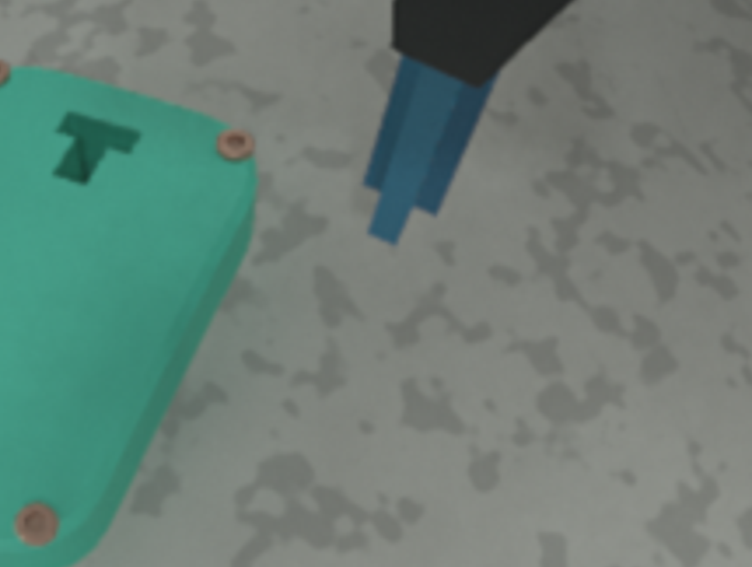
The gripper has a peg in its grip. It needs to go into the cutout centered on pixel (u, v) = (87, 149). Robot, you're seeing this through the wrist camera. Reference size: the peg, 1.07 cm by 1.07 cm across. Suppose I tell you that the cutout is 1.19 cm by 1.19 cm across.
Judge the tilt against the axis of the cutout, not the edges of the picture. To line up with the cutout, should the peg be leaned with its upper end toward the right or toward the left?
Its upper end should be leaned toward the left.
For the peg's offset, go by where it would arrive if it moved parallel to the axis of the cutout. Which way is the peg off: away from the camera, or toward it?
toward
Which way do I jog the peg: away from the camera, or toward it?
away
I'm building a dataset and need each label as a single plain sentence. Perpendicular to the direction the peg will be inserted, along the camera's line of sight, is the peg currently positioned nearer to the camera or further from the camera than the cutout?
It is positioned nearer to the camera.
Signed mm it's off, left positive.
-42 mm
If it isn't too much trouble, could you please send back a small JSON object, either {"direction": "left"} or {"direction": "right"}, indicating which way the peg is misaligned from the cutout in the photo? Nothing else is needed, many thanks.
{"direction": "right"}
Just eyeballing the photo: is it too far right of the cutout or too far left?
It's too far right.
